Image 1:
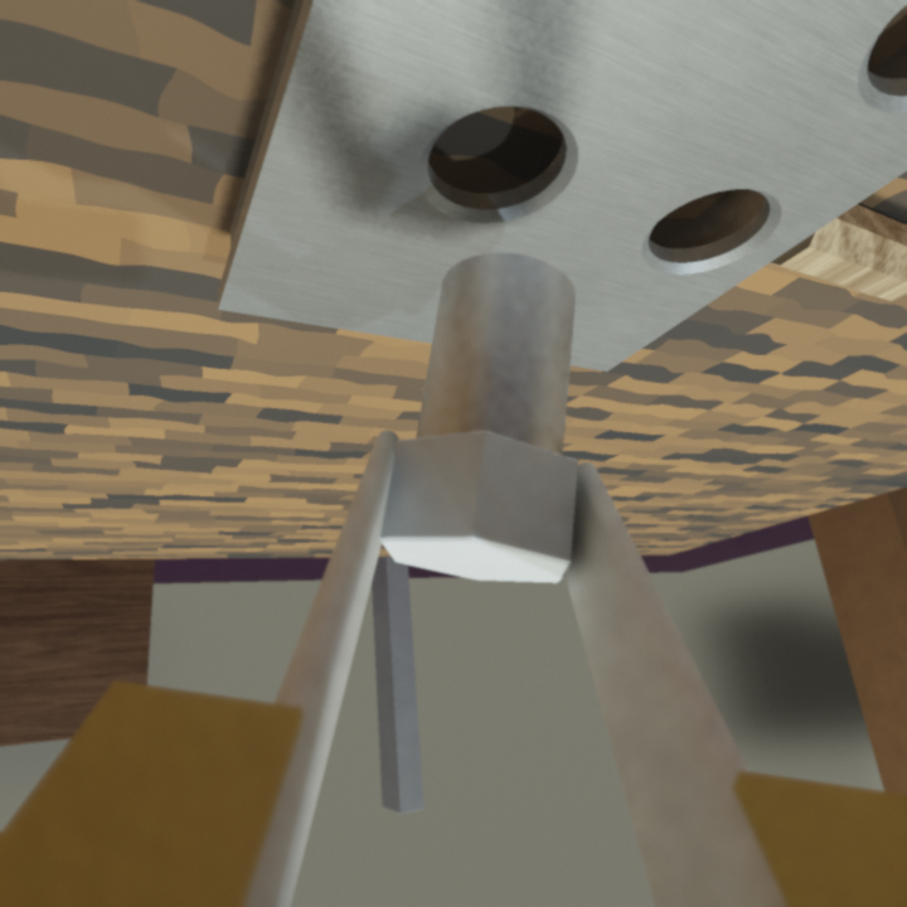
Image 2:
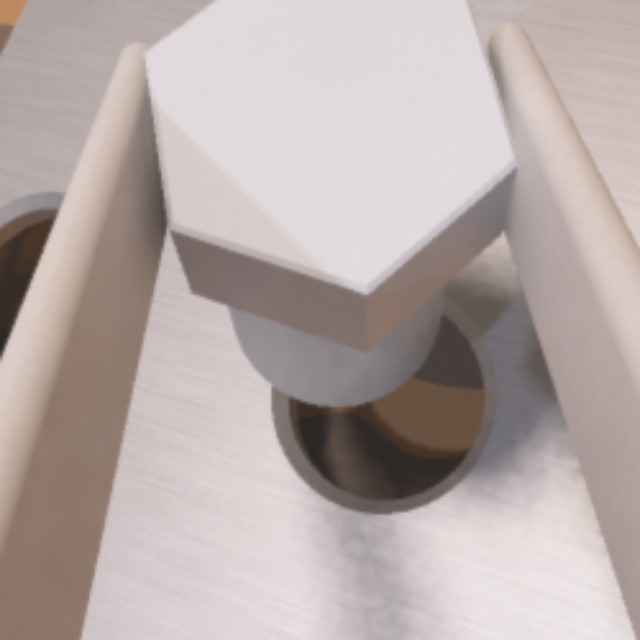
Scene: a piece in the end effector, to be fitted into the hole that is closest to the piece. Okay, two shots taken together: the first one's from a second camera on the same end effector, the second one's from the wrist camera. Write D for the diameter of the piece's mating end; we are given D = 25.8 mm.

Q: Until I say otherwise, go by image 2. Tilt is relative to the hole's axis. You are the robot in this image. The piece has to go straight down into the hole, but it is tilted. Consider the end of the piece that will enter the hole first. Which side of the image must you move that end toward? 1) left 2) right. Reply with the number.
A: 2
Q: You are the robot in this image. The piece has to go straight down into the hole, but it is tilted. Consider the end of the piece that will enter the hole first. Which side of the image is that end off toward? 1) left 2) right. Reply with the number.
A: 1
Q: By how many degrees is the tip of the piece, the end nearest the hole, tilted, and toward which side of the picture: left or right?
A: 13.0° to the left
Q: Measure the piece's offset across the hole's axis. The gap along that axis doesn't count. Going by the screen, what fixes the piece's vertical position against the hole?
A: Bring it lower
